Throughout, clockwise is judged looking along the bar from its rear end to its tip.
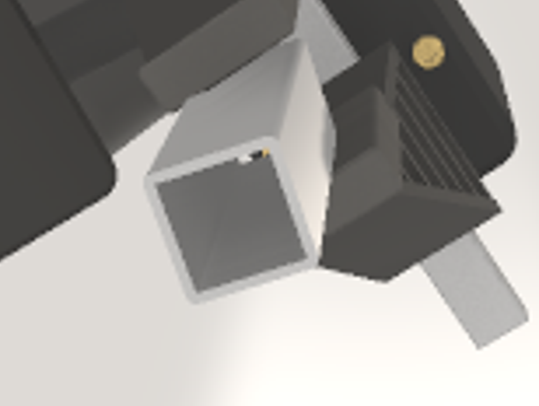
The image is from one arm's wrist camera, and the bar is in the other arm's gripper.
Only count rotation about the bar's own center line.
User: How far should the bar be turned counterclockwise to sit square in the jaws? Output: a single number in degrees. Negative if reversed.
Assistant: -15
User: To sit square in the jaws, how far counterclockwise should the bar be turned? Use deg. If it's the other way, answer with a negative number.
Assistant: -15
